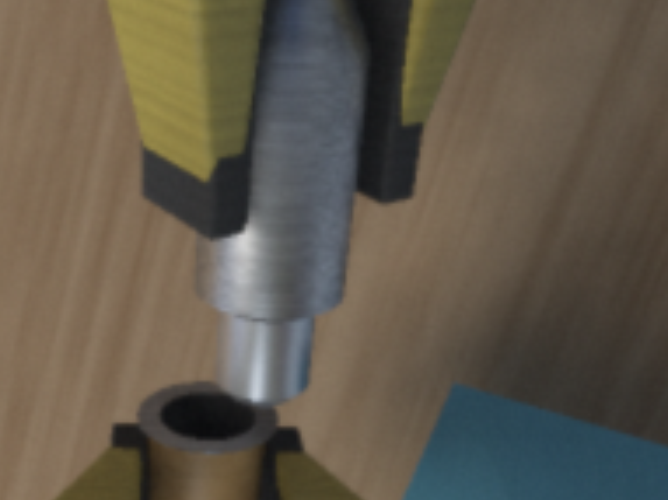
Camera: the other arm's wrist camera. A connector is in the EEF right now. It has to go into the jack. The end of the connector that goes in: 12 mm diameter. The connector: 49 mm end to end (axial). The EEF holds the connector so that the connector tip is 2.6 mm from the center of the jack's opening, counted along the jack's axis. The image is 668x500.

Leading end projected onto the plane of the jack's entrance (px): (259, 409)
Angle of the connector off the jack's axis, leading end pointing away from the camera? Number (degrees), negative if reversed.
-2
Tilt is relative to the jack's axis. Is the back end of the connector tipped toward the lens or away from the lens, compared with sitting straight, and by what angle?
Away from the lens, 2°
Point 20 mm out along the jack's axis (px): (214, 271)
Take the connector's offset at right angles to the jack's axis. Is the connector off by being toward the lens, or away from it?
Away from the lens, 2.5 mm.
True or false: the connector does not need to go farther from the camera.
True
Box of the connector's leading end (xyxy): [228, 377, 293, 406]
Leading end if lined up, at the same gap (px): (208, 398)
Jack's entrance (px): (207, 416)
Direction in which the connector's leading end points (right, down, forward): [-0.02, 0.86, 0.51]
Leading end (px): (260, 391)
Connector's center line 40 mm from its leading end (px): (285, 71)
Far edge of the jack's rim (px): (210, 392)
